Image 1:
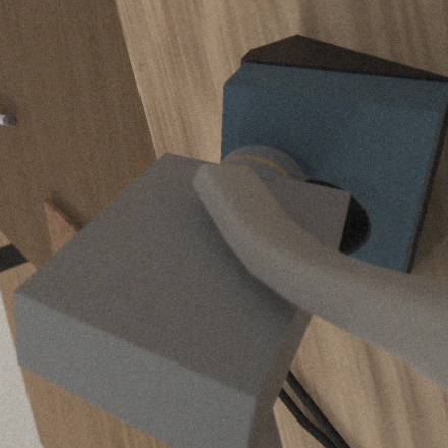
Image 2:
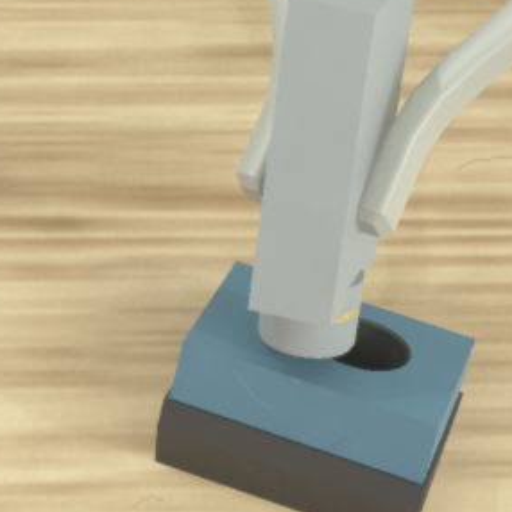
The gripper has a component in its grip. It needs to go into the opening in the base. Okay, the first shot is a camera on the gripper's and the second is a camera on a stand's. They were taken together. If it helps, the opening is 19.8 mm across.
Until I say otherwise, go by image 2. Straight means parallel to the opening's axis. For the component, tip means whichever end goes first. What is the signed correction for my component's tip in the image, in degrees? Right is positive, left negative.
-6°
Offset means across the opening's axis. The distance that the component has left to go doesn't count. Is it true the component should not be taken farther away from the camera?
No
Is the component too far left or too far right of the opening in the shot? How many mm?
Left, 10 mm
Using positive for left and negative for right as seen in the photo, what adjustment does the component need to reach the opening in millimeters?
-10 mm
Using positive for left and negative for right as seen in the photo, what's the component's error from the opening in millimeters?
+10 mm
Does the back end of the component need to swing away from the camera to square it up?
No
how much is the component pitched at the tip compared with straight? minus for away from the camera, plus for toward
+3°
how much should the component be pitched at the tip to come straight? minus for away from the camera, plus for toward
-3°
